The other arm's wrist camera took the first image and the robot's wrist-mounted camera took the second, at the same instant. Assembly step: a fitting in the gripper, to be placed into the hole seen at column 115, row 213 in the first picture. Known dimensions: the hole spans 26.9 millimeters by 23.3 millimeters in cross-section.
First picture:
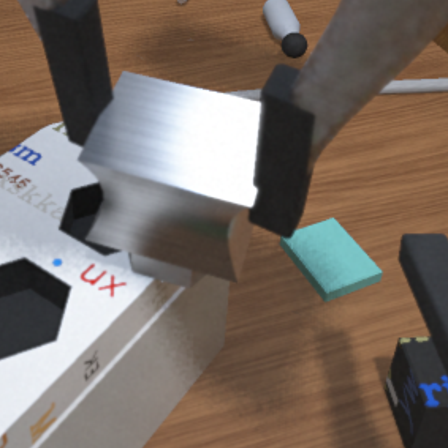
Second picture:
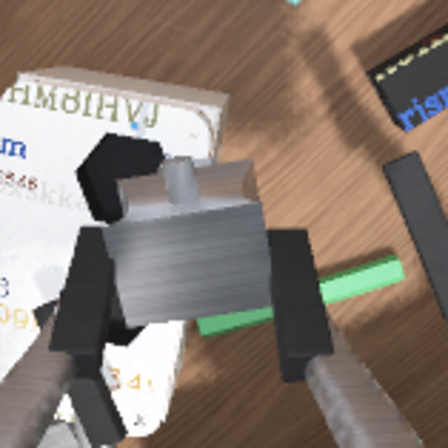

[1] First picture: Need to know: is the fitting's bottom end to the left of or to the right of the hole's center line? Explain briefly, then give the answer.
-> Leading end at [175, 240], hole at [115, 213]
Gap along the axis ≈ 2.3 mm
Pushed straight in, it lands at [175, 248]
Its miss has a component of 60.3 px to the right
Scale that way ≈ 4.51 px/mm
Offset = 60.3 / 4.51 = 13.4 mm
So: Right
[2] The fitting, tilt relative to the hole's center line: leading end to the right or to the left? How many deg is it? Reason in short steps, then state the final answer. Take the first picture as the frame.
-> Leading end at [175, 240]
30 mm back along its center line: [181, 150]
If it were straight, that would be at [178, 129]
The difference has a component of 1.1 px to the right
At about 5.32 px/mm, that's 1.1 / 5.32 = 0.2 mm
Its back end leans asin(0.2 / 30) = 0° that way
So: 0°
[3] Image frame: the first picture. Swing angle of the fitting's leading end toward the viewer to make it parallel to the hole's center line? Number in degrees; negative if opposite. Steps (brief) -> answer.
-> Leading end at [175, 240]
30 mm back along its center line: [181, 150]
If it were straight, that would be at [178, 129]
The difference has a component of 18.9 px toward the viewer
At about 3.28 px/mm, that's 18.9 / 3.28 = 5.8 mm
Its back end leans asin(5.8 / 30) = 11° that way, so its leading end points away from the viewer
So: 11
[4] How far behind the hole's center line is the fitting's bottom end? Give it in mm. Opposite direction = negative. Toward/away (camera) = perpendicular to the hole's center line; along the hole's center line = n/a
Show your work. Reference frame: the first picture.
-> The first picture: leading end at [175, 240], hole at [115, 213]
The second picture: leading end at [193, 199], hole at [126, 182]
Let g be the gap along the axis, d the offset away from the first picture's camera, and s the offset to the right in the first picture
s ≈ 13.4 mm
In the first picture it looks -6.6 mm out along the axis: 0.72 g + 0.69 d - 0.04 s = -6.6
In the second picture it looks 14.6 mm across the axis (right is positive): -0.96 d + 0.29 s = 14.6
Solving: g = 2.3 mm, d = -11.2 mm
So: -11.2
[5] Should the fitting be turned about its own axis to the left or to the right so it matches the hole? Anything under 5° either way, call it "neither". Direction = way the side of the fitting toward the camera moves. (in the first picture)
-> Left
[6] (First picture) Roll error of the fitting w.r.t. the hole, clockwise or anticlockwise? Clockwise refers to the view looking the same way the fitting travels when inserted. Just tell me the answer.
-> Anticlockwise
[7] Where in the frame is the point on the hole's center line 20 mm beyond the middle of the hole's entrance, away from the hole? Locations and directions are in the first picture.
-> [112, 144]
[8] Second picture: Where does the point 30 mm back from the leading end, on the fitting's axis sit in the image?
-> [192, 256]
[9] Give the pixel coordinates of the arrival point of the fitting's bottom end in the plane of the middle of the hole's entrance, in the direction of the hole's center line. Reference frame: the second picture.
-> [194, 197]
